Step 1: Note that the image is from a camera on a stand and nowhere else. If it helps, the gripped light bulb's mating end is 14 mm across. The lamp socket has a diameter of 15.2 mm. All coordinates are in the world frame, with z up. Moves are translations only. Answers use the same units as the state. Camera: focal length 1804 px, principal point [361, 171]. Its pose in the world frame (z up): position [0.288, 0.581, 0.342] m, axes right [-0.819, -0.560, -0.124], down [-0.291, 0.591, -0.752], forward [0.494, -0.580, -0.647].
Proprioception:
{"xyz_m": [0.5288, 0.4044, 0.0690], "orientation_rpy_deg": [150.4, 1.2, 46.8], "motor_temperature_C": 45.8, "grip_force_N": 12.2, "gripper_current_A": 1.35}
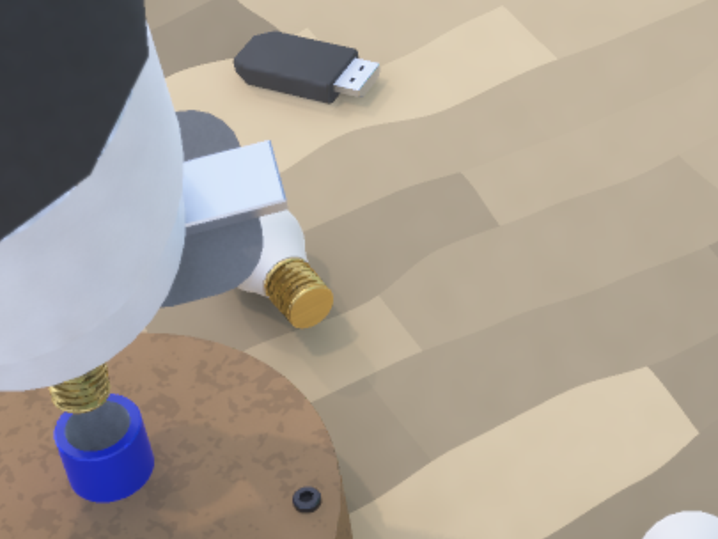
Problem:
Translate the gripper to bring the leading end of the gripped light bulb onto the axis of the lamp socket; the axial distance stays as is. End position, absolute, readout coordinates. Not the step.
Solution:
[0.5229, 0.4071, 0.0690]
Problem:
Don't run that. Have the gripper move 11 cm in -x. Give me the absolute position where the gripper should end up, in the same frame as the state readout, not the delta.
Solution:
[0.4188, 0.4044, 0.0690]
